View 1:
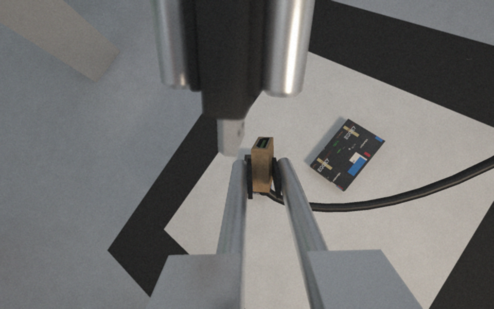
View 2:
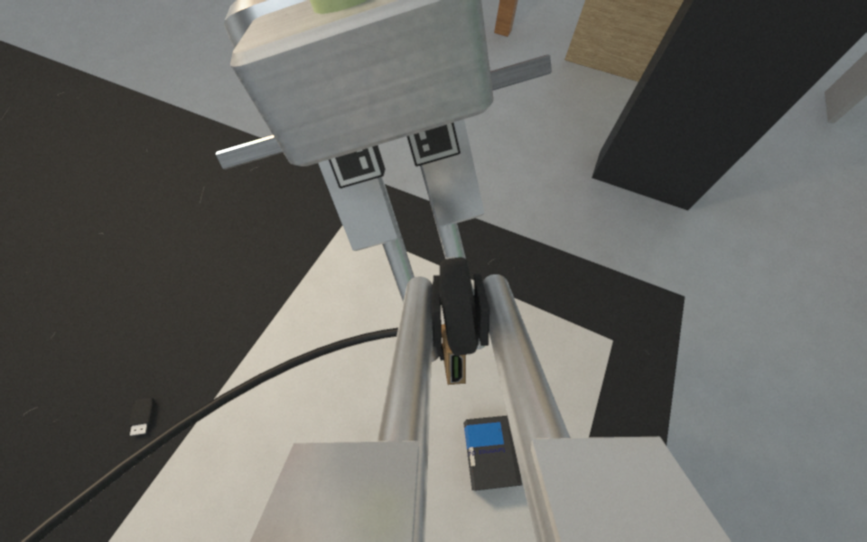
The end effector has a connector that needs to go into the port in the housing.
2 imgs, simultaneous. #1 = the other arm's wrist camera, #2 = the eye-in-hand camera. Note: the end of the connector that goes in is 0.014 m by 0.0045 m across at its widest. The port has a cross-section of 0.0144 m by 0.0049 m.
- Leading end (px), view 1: (231, 144)
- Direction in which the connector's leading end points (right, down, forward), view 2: [0.01, -0.39, 0.92]
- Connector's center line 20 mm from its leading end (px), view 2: (458, 303)
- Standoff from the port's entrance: 19.5 mm
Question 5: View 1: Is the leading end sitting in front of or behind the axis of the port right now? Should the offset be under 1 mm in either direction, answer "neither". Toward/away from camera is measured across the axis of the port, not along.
In front
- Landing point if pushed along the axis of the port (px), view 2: (449, 255)
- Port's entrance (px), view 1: (262, 142)
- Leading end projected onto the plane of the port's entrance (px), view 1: (237, 208)
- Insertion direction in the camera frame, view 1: [0.06, 0.91, 0.41]
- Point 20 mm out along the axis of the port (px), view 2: (463, 400)
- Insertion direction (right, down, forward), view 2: [-0.08, -0.39, 0.92]
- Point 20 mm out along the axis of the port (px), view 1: (261, 102)
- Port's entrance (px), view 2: (456, 368)
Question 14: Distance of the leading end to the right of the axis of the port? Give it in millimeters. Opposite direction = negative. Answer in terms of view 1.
-10.4
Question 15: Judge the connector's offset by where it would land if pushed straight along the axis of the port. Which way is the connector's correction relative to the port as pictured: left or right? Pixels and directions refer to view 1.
Right
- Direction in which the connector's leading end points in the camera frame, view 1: [-0.03, 0.90, 0.44]
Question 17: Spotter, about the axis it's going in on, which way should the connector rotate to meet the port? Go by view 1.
Clockwise
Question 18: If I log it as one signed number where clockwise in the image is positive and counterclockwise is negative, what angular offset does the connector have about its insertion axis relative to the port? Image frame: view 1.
-7°
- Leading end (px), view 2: (455, 275)
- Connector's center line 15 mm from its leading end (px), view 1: (231, 81)
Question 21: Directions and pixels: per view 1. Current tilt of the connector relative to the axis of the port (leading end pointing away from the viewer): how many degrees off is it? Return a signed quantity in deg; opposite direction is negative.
1
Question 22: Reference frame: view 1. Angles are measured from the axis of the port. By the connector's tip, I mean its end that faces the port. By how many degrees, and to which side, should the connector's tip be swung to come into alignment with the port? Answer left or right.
5 degrees, right
